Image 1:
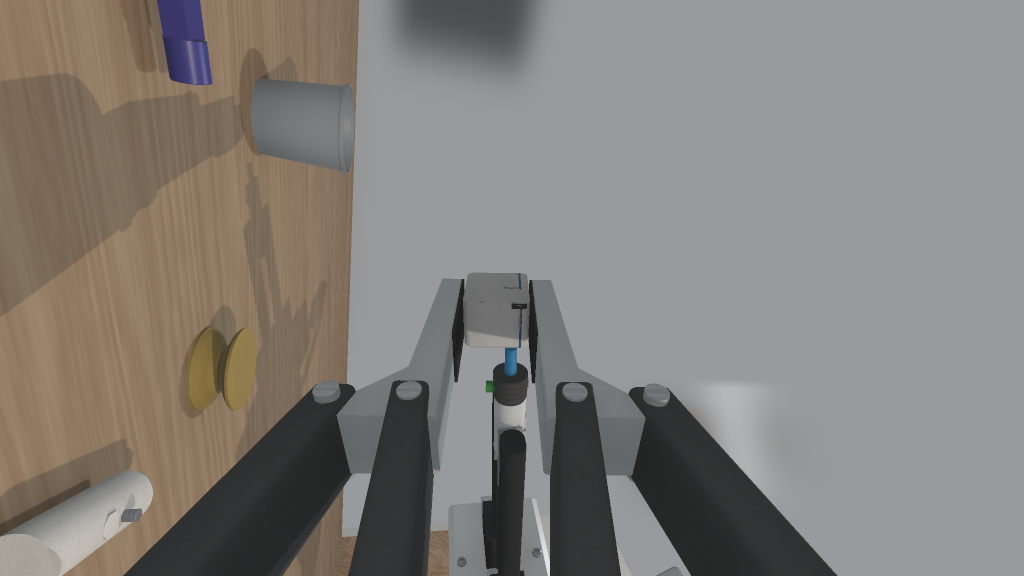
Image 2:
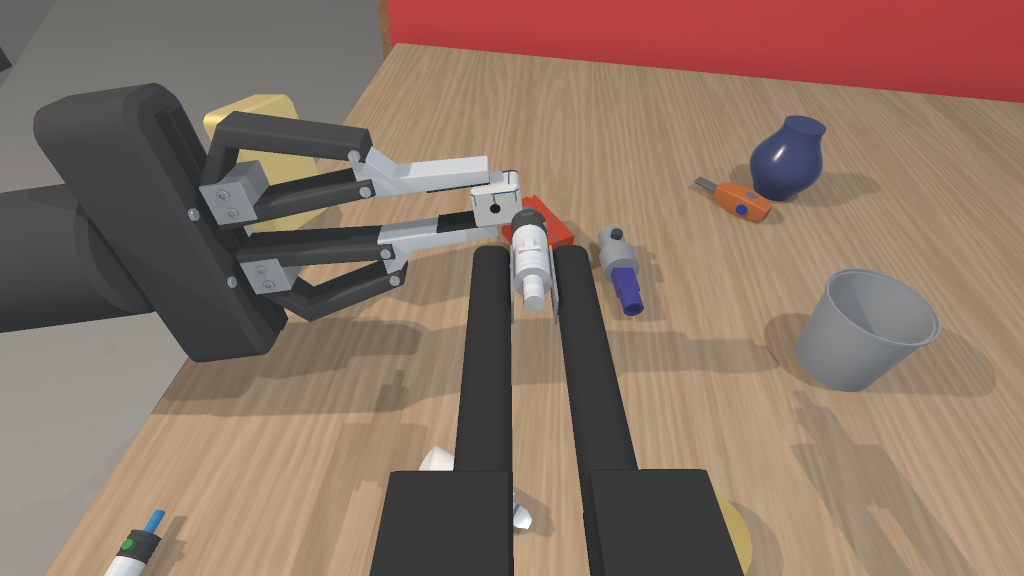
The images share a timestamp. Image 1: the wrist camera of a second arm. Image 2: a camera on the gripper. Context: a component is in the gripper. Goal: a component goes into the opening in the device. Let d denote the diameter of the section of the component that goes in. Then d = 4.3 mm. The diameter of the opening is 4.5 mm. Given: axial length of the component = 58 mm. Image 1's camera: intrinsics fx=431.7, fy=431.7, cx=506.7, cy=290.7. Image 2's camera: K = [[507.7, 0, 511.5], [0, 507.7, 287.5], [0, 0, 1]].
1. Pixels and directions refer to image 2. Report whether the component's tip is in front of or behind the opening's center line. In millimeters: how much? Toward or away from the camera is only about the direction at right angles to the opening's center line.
in front, 6.4 mm
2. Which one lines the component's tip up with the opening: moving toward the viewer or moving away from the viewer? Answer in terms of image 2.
away
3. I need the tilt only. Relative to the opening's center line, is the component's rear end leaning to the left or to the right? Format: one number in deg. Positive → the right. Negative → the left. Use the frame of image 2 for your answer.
0
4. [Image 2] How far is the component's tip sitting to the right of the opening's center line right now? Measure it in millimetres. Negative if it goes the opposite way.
12.9
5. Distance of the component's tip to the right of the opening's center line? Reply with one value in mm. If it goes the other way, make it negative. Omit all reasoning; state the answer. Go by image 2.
12.9
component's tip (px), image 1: (511, 348)
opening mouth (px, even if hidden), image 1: (496, 334)
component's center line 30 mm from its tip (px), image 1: (509, 412)
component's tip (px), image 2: (527, 210)
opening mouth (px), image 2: (495, 208)
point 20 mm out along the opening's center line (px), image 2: (494, 233)
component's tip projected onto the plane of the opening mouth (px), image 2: (526, 194)
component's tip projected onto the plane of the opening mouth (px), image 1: (511, 312)
